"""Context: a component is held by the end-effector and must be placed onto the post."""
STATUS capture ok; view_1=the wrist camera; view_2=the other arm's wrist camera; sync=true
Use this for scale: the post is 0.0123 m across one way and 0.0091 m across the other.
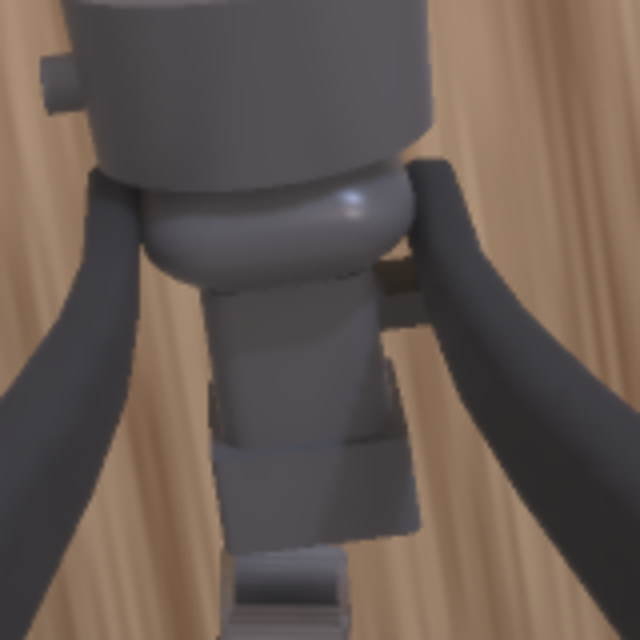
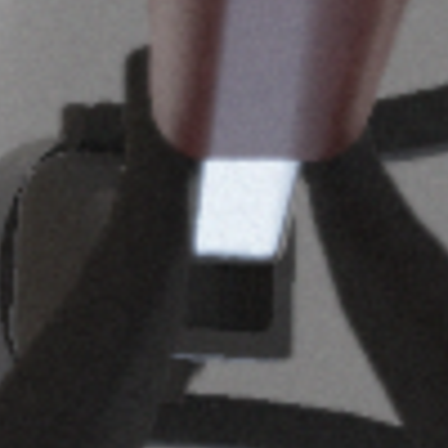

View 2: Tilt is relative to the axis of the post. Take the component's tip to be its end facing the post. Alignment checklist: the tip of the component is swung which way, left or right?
right

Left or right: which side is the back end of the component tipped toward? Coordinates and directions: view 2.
Left

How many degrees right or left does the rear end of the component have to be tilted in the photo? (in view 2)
20° right.

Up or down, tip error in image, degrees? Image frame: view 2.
Down 8°

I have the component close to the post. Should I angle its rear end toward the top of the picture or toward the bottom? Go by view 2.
Bottom

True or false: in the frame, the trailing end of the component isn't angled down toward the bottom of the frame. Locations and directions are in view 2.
True

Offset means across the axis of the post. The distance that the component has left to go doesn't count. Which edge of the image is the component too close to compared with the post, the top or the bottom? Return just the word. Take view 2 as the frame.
bottom

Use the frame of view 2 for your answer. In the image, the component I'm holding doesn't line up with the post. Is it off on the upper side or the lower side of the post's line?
lower
